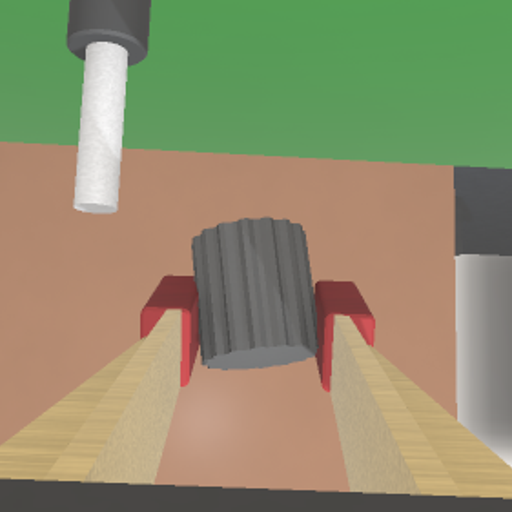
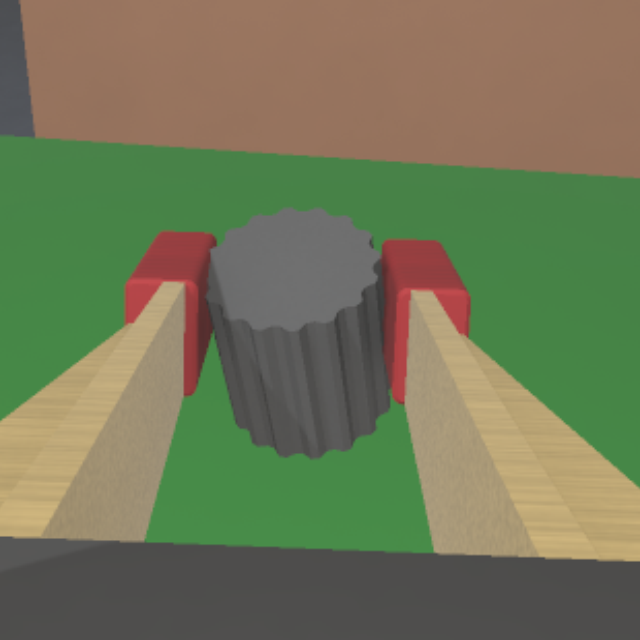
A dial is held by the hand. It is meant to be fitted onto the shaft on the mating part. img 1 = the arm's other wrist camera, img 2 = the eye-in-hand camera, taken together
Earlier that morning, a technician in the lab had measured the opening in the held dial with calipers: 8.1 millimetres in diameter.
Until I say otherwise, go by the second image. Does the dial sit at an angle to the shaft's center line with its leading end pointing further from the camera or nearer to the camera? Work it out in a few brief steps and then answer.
Leading end at (311, 392)
20 mm back along its center line: (293, 285)
If it were straight, that would be at (316, 269)
The difference has a component of 15.6 px nearer to the camera
At about 4.76 px/mm, that's 15.6 / 4.76 = 3.3 mm
Its rear end leans asin(3.3 / 20) = 9° that way, so its leading end points further from the camera
Final answer: Further

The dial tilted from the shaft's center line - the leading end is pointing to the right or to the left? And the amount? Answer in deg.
7° right

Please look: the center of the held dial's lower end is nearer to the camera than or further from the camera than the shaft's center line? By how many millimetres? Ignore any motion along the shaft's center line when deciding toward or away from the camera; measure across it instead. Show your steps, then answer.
The second image: leading end at (311, 392), shaft at (525, 457)
The first image: leading end at (248, 238), shaft at (95, 208)
Let g be the gap along the axis, d the offset away from the second image's camera, and s the offset to the right in the second image
s ≈ -28.8 mm
In the second image it looks 1.7 mm out along the axis: 0.73 g + 0.67 d + 0.09 s = 1.7
In the first image it looks 3.3 mm out along the axis: 0.97 g + 0.22 d + 0.02 s = 3.3
Solving: g = 3.4 mm, d = 2.7 mm
Final answer: 2.7 mm further
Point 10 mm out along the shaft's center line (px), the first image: (91, 262)
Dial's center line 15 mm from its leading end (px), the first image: (256, 314)
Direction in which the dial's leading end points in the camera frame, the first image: [-0.10, -0.95, 0.31]
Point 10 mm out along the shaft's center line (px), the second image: (536, 398)
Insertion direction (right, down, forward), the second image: [-0.02, 0.85, 0.52]
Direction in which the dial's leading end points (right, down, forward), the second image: [0.13, 0.77, 0.63]
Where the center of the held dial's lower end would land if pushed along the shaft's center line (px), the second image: (310, 410)
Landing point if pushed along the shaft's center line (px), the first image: (248, 222)
